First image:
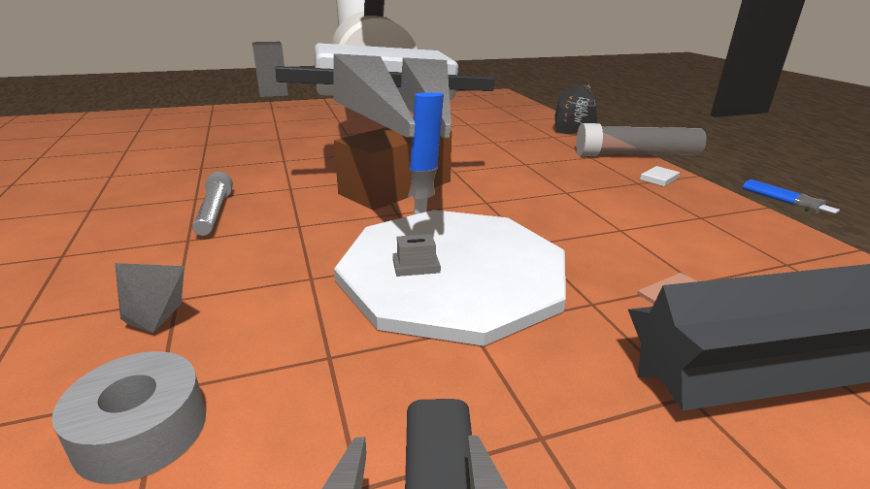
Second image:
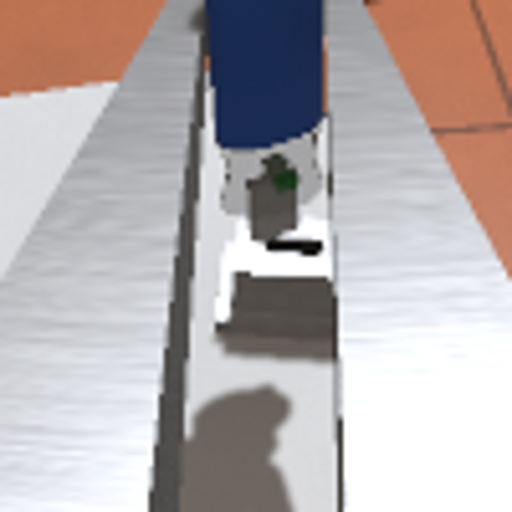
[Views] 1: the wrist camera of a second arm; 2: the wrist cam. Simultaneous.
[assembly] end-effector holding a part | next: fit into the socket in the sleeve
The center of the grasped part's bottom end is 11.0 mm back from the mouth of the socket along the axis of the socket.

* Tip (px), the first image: (420, 212)
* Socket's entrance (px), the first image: (416, 240)
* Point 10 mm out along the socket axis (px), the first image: (416, 221)
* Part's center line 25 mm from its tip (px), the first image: (424, 160)
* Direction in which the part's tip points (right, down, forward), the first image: [-0.09, 0.88, 0.46]
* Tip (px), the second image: (274, 233)
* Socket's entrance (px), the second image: (294, 246)
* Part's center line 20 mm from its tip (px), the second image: (270, 134)
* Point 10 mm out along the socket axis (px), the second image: (298, 203)
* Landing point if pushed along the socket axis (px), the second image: (270, 280)
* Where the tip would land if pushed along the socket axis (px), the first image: (420, 233)
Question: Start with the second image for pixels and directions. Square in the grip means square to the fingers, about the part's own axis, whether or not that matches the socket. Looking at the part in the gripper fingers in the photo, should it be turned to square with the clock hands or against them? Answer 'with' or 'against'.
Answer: with
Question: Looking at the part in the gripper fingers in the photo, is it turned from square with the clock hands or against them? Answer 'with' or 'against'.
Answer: against
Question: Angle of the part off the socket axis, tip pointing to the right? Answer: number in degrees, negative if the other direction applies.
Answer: +4
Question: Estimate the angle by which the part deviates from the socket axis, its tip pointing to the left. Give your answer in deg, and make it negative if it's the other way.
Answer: -4
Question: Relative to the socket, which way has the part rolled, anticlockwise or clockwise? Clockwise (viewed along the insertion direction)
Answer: Anticlockwise
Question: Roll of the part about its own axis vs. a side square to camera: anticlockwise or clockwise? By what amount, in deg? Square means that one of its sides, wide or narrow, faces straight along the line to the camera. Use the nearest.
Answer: Unclear from this view: probably between 6° anticlockwise and 40° anticlockwise. A closer look or another angle would help.
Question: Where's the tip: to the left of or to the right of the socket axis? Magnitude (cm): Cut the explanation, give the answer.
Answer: 0.29 cm left
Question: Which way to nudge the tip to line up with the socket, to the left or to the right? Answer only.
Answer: Right
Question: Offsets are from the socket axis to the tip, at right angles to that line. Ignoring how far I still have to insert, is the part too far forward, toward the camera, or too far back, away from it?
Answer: It's too far forward.
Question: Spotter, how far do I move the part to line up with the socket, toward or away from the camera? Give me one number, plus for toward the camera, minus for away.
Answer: -6.8 mm
